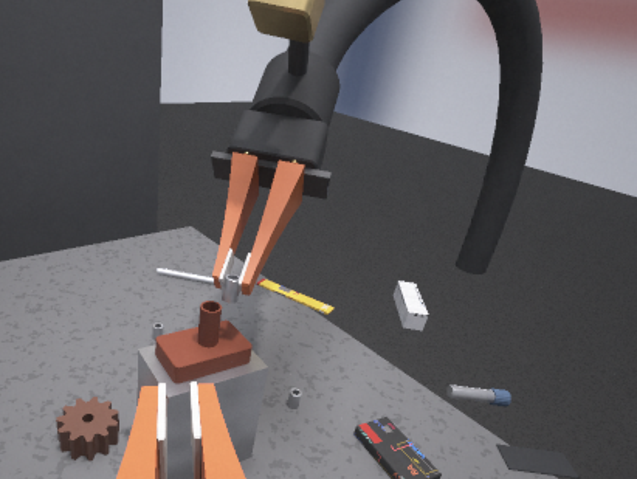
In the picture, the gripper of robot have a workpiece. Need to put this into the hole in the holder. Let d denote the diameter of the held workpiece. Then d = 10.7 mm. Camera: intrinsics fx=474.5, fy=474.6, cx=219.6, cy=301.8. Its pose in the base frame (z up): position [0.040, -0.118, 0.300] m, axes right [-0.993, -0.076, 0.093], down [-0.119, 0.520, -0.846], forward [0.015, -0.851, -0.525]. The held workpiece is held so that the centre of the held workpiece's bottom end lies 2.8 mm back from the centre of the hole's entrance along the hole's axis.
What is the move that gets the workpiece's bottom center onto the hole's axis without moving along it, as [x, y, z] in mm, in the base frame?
[11.3, 6.9, 0.0]
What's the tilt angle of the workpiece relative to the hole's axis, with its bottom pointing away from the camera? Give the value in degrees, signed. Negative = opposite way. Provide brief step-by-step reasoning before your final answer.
If it were straight, the workpiece would be seen about 59° from end-on
It's seen about 65° from end-on
Its back end leans 65 - 59 = 6° farther from the camera, so its bottom points closer to the camera
So: -6
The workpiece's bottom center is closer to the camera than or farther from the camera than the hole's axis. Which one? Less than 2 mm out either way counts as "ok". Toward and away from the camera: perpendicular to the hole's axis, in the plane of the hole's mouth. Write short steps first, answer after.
Bottom at (229, 299), hole at (211, 306)
Gap along the axis ≈ 2.8 mm
Pushed straight in, it lands at (229, 303)
Its miss has a component of 5.4 px farther from the camera
Scale that way ≈ 0.81 px/mm
Offset = 5.4 / 0.81 = 6.7 mm
So: farther
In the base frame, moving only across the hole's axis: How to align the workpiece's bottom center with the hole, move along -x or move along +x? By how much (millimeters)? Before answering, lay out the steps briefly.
Move right ≈ -11.4 mm, along [-1.00, -0.02, 0.00]
Move farther from the camera ≈ -6.7 mm, along [0.02, -1.00, 0.00]
x: -11.4 × -1.0 + -6.7 × 0.02 = 11.3 mm
So: +x, 11.3 mm
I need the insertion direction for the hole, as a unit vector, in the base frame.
[0.00, 0.00, -1.00]
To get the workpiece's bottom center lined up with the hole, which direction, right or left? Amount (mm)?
left, 11.4 mm
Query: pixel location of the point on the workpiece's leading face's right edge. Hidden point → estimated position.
(237, 300)
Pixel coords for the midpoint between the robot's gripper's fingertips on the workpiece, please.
(230, 287)
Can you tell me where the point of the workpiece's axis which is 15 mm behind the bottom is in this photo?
(233, 278)
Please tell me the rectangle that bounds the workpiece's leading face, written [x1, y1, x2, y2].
[221, 295, 237, 303]
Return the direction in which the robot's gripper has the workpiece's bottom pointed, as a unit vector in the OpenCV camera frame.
[-0.15, 0.89, 0.44]
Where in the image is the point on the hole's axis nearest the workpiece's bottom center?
(211, 302)
